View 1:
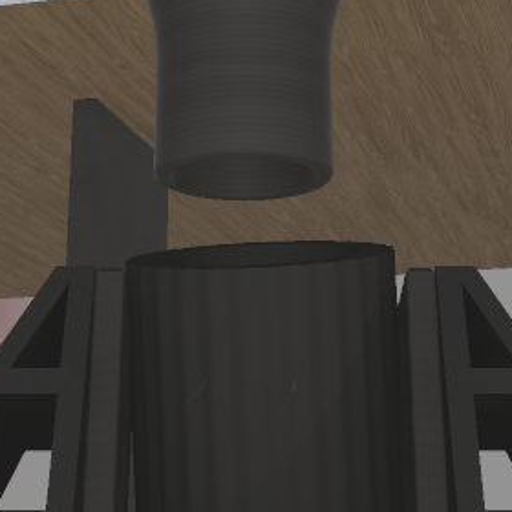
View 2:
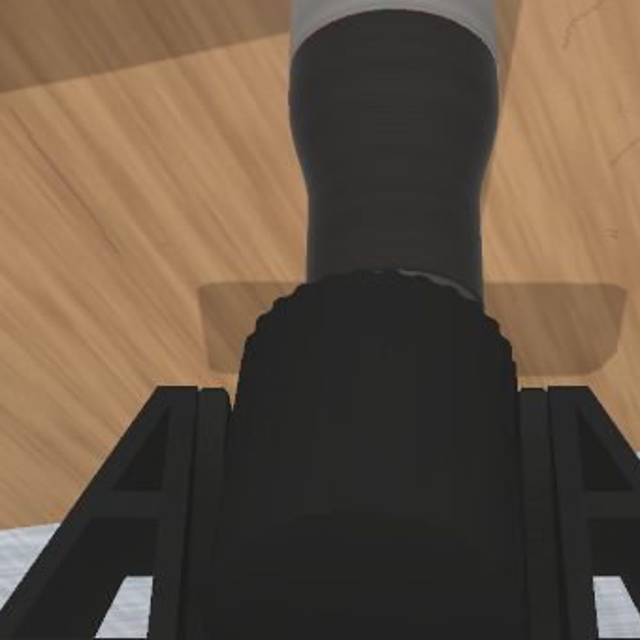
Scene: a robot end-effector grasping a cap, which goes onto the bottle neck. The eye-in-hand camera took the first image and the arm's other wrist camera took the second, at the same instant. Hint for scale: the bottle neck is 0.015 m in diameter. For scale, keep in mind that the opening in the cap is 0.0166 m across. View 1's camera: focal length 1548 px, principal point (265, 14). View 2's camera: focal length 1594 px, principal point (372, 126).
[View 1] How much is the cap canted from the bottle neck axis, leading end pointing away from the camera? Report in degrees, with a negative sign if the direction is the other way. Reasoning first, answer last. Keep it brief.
If it were straight, the cap would be seen about 77° from end-on
It's seen about 95° from end-on
Its back end leans 95 - 77 = 18° away from the camera, so its leading end points towards the camera
So: -18
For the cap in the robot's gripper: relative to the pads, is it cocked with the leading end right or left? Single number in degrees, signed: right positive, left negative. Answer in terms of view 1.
-3
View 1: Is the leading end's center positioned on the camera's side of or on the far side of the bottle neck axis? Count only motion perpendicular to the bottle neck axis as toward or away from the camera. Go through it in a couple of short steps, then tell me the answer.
View 1: leading end at (259, 253), bottle neck at (243, 178)
View 2: leading end at (378, 375), bottle neck at (394, 315)
Let g be the gap along the axis, d the offset away from view 1's camera, and s the offset to the right in view 1
s ≈ 1.3 mm
In view 1 it looks 6.2 mm out along the axis: 0.96 g + 0.28 d = 6.2
In view 2 it looks 4.7 mm out along the axis: 0.87 g - 0.5 d - 0.01 s = 4.7
Solving: g = 6.1 mm, d = 1.2 mm
So: far side
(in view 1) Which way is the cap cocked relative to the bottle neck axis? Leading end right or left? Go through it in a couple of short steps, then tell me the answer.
Leading end at (259, 253)
20 mm back along its center line: (271, 499)
If it were straight, that would be at (260, 507)
The difference has a component of 11.3 px right
At about 12.59 px/mm, that's 11.3 / 12.59 = 0.9 mm
Its back end leans asin(0.9 / 20) = 3° that way, so its leading end points left
So: left
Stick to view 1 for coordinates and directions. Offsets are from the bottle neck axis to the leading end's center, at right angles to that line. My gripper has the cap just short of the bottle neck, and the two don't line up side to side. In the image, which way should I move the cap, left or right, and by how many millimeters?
Left, 1.3 mm
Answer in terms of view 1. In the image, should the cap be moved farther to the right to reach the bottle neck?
No
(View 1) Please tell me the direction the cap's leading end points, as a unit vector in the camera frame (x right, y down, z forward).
[-0.05, -1.00, 0.06]
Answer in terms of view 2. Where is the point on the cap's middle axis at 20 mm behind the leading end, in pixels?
(366, 574)
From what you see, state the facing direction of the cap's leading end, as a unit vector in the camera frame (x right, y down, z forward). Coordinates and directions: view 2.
[0.05, -0.57, 0.82]
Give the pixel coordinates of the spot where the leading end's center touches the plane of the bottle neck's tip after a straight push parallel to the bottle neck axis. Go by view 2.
(378, 308)
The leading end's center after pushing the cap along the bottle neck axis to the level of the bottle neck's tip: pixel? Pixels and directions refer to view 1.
(259, 181)
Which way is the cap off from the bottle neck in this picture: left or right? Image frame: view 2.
left
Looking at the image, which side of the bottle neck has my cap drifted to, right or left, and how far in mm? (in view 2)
Left, 1.3 mm
